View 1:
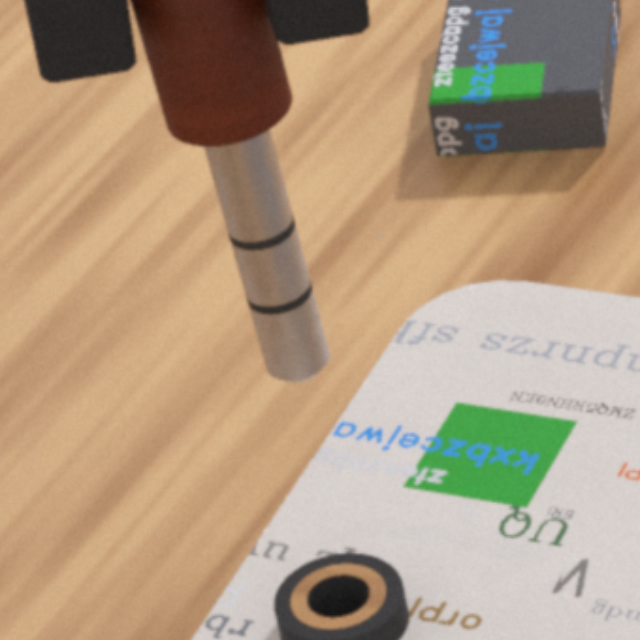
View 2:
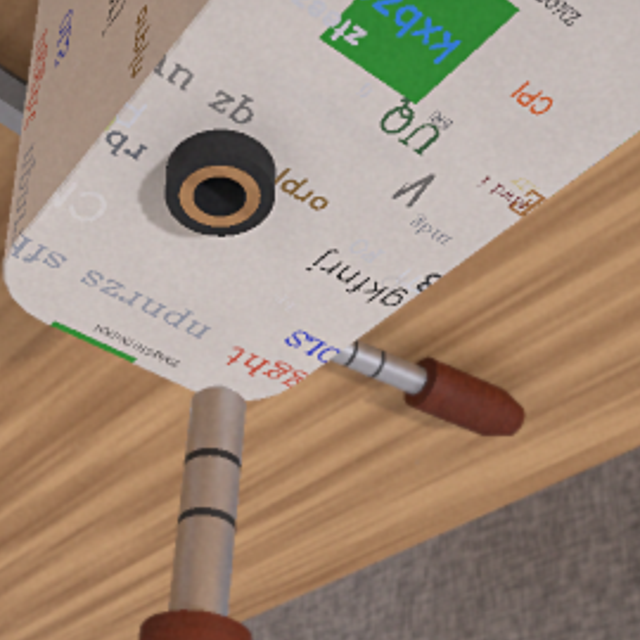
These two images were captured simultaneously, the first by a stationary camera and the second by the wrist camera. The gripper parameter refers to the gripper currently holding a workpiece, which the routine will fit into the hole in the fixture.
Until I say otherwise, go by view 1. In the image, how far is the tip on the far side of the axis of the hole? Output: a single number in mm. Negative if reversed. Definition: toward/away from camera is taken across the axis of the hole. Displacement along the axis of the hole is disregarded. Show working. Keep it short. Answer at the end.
View 1: tip at (299, 368), hole at (338, 596)
View 2: tip at (219, 397), hole at (219, 196)
Let g be the gap along the axis, d the offset away from view 1's camera, and s the offset to the right in view 1
s ≈ 1.1 mm
In view 1 it looks 22.5 mm out along the axis: 0.76 g + 0.65 d = 22.5
In view 2 it looks 21.3 mm out along the axis: 0.72 g - 0.7 d + 0.02 s = 21.3
Solving: g = 29.6 mm, d = 0.0 mm
Answer: 0.0

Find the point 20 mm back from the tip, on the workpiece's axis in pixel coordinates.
(253, 199)

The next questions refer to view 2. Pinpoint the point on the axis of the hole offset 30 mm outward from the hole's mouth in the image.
(209, 398)

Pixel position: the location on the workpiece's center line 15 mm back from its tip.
(208, 510)

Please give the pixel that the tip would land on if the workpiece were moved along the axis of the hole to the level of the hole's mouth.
(228, 197)

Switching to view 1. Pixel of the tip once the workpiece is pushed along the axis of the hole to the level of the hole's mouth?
(348, 594)

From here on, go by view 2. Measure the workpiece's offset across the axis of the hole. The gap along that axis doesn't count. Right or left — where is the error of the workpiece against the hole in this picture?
Right

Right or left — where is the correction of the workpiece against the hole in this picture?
Left

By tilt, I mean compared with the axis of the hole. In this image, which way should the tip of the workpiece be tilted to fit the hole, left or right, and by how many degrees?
Left, 3 degrees
